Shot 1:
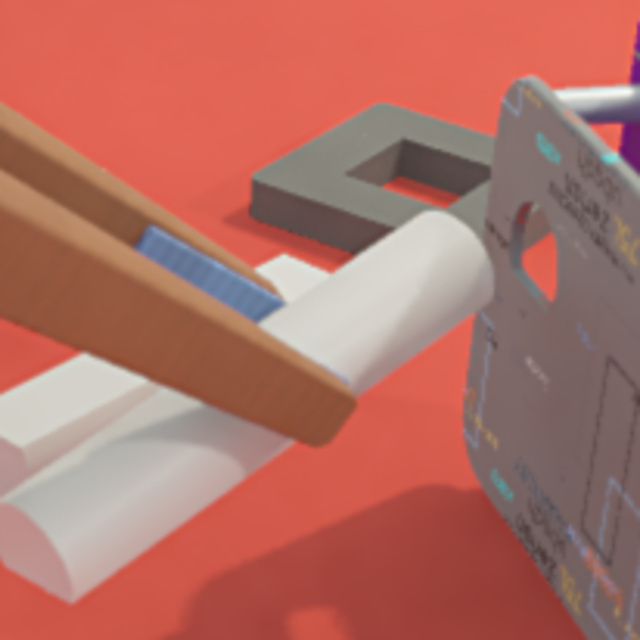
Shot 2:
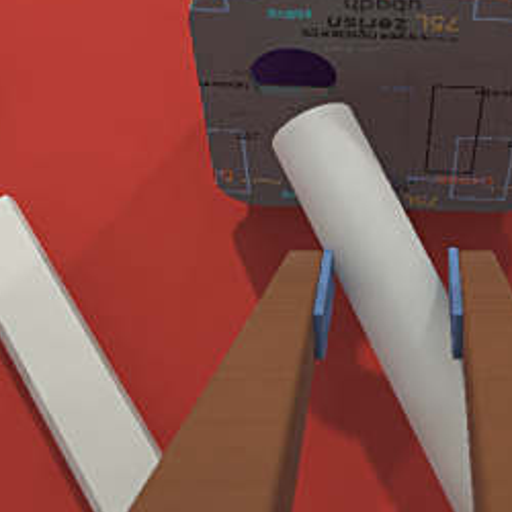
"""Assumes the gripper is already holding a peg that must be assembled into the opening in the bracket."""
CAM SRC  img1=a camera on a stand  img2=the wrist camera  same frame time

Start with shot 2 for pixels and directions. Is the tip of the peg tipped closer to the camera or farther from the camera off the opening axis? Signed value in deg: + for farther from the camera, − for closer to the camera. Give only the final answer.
-12
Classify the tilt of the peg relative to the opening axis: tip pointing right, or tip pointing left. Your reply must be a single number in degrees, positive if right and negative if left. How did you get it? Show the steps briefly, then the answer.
Tip at (311, 128)
50 mm back along its center line: (449, 396)
If it were straight, that would be at (295, 404)
The difference has a component of 158.7 px right
At about 6.73 px/mm, that's 158.7 / 6.73 = 23.6 mm
Its back end leans asin(23.6 / 50) = 28° that way, so its tip points left
So: -28
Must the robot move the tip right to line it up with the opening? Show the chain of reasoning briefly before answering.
Tip at (311, 128), opening at (293, 78)
Gap along the axis ≈ 13.1 mm
Pushed straight in, it lands at (315, 68)
Its miss has a component of 21.4 px right
Scale that way ≈ 5.83 px/mm
Offset = 21.4 / 5.83 = 3.7 mm
So: no
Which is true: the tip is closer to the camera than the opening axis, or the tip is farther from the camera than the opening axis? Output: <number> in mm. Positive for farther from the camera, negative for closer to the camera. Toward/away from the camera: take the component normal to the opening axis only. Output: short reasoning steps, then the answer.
Shot 2: tip at (311, 128), opening at (293, 78)
Shot 1: tip at (451, 261), opening at (532, 259)
Let g be the gap along the axis, d the offset away from shot 2's camera, and s the offset to the right in shot 2
s ≈ 3.7 mm
In shot 2 it looks 7.9 mm out along the axis: 0.76 g + 0.65 d - 0.01 s = 7.9
In shot 1 it looks -0.6 mm across the axis (down is positive): 0.84 d + 0.54 s = -0.6
Solving: g = 13.1 mm, d = -3.1 mm
So: -3.1
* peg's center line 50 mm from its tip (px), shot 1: (165, 461)
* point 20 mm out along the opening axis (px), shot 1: (388, 272)
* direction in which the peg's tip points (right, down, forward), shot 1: [0.70, -0.51, 0.51]
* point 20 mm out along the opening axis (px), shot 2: (286, 171)
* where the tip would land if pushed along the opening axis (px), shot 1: (547, 253)
